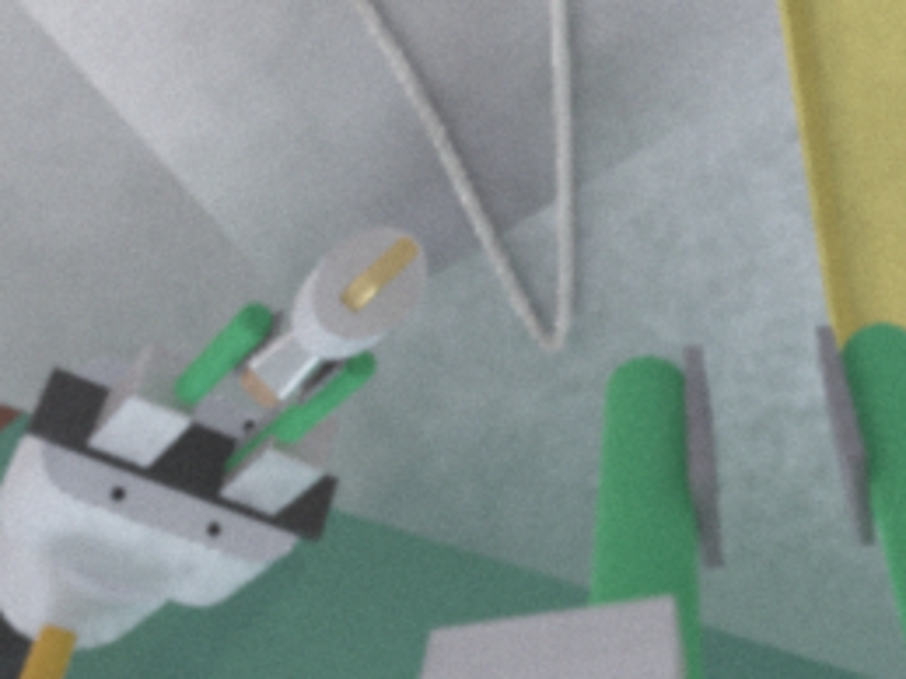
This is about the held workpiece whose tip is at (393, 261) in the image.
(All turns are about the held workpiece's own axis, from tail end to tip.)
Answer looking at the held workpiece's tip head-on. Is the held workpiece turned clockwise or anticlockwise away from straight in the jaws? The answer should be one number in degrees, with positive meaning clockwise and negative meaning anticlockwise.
25
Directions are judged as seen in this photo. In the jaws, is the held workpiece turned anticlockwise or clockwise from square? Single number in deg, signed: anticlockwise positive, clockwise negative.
-25
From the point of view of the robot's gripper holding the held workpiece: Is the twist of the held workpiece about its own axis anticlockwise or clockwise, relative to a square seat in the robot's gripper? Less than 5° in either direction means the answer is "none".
Anticlockwise
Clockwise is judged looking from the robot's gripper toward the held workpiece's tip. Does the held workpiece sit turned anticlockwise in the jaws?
Yes
